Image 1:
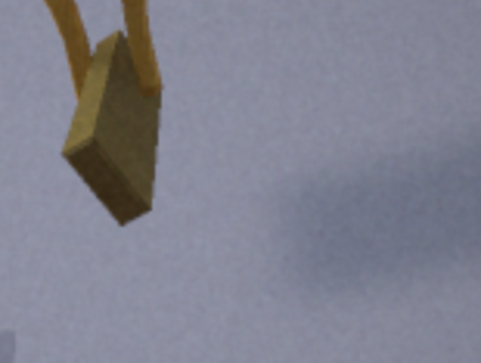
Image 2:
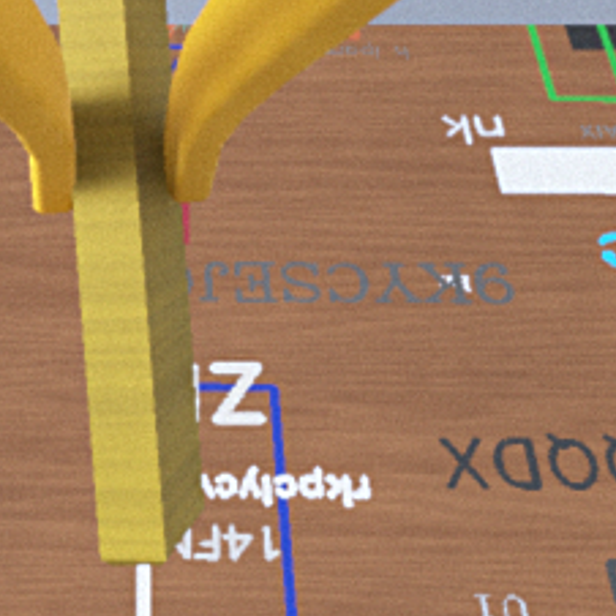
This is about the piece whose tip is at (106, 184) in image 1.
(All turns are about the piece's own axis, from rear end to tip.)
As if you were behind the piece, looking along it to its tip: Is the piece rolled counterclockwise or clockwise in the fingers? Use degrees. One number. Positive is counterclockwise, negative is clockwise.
-20

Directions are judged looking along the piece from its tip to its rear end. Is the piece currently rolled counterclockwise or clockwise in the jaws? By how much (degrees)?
Counterclockwise, 20 deg

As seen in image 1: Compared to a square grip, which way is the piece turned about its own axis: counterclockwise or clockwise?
Counterclockwise
